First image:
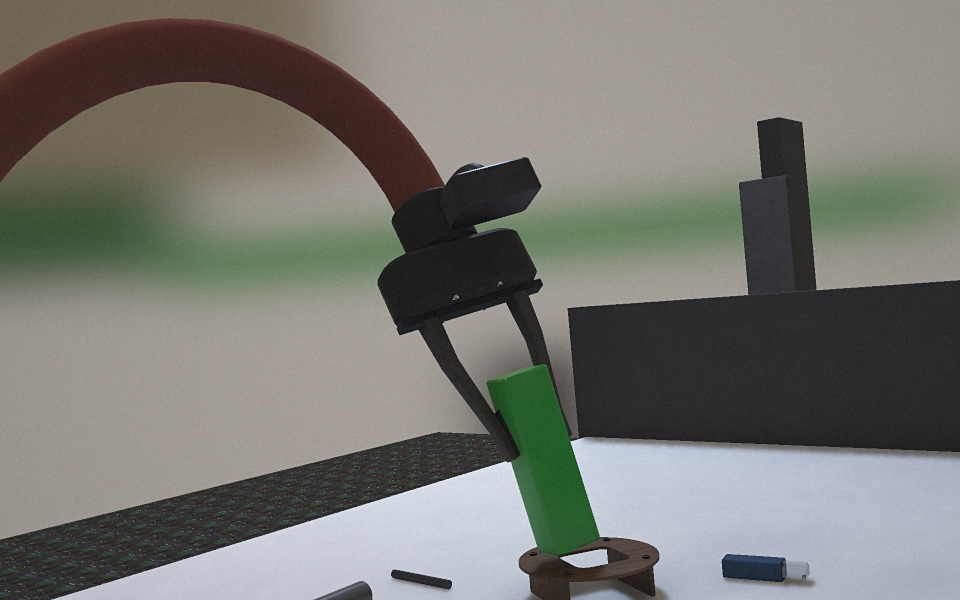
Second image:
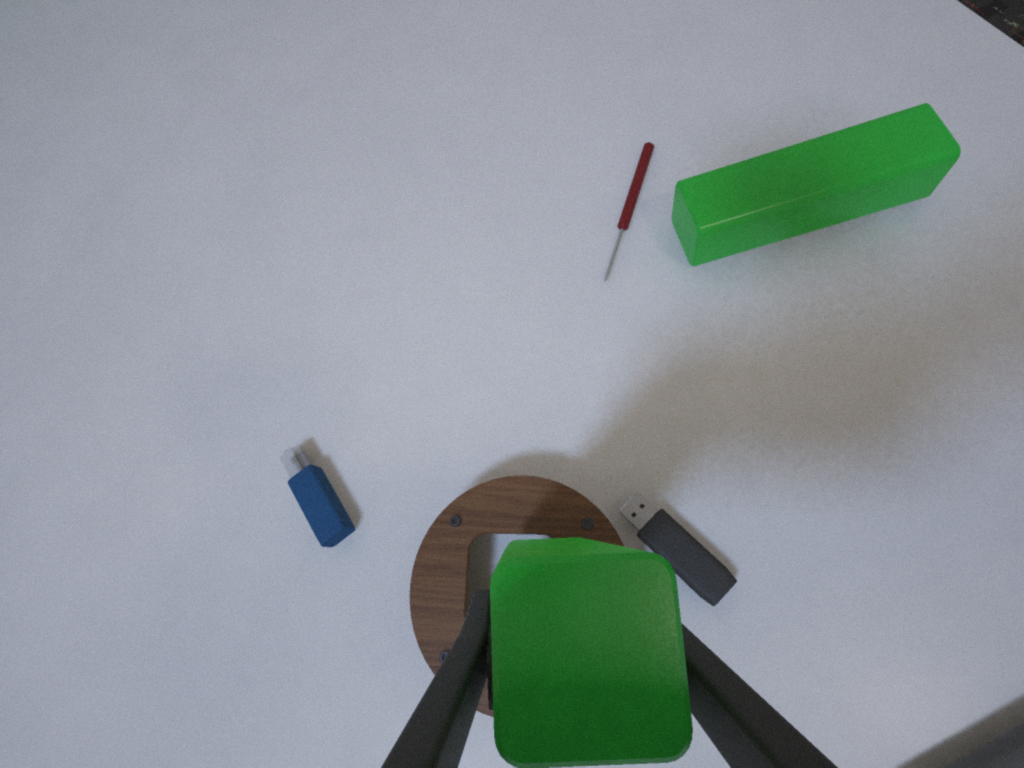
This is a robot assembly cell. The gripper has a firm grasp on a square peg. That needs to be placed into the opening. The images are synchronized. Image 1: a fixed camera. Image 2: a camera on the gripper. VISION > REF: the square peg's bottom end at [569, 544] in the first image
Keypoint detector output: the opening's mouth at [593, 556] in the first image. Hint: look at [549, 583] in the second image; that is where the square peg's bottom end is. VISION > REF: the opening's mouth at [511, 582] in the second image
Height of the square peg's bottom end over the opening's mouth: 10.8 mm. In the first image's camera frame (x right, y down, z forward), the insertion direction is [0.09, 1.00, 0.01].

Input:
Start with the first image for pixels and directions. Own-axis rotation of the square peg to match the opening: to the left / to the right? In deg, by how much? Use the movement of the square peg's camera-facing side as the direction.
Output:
left, 4°

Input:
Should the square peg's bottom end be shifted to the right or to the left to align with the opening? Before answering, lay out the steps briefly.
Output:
Tip at [569, 544], opening at [593, 556]
Gap along the axis ≈ 10.8 mm
Pushed straight in, it lands at [570, 561]
Its miss has a component of 23.2 px to the left
Scale that way ≈ 1.54 px/mm
Offset = 23.2 / 1.54 = 15.1 mm
Final answer: right

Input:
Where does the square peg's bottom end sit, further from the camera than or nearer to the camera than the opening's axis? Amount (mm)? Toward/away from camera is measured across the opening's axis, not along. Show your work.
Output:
Tip at [569, 544], opening at [593, 556]
Gap along the axis ≈ 10.8 mm
Pushed straight in, it lands at [570, 561]
Its miss has a component of 3.2 px nearer to the camera
Scale that way ≈ 0.44 px/mm
Offset = 3.2 / 0.44 = 7.3 mm
Final answer: nearer, 7.3 mm

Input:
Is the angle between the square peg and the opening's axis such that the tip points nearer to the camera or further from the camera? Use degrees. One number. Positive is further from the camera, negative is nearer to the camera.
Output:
0

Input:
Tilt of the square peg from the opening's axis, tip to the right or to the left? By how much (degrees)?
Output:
right, 12°

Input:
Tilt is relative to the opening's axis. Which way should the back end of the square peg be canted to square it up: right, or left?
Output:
It should be canted right.
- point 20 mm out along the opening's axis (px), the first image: [590, 526]
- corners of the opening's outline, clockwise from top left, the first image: [555, 555], [605, 545], [633, 558], [580, 568]
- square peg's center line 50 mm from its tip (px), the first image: [546, 471]
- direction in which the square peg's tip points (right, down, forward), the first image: [0.30, 0.95, -0.01]
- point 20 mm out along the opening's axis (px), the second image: [501, 582]
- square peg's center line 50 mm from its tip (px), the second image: [559, 602]
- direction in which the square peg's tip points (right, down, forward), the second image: [0.01, 0.25, 0.97]
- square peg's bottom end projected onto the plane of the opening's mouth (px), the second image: [553, 583]
